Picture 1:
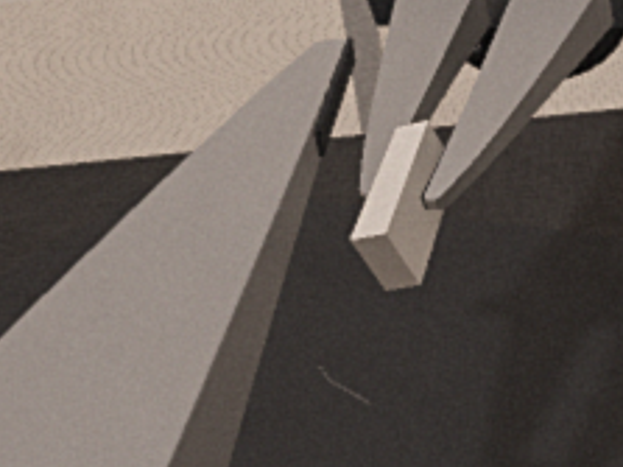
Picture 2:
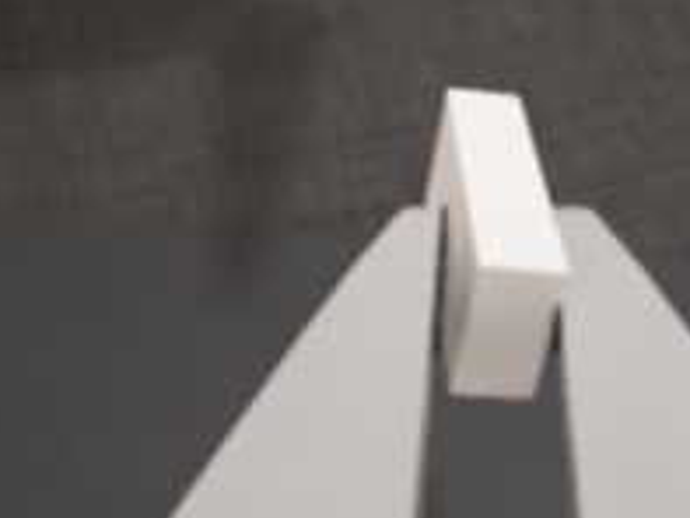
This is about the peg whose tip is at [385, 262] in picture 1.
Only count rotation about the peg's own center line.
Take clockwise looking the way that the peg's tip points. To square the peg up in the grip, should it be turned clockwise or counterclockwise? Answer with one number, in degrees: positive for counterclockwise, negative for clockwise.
11.3
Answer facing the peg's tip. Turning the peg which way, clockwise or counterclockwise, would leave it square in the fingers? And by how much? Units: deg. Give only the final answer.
11.3 degrees clockwise
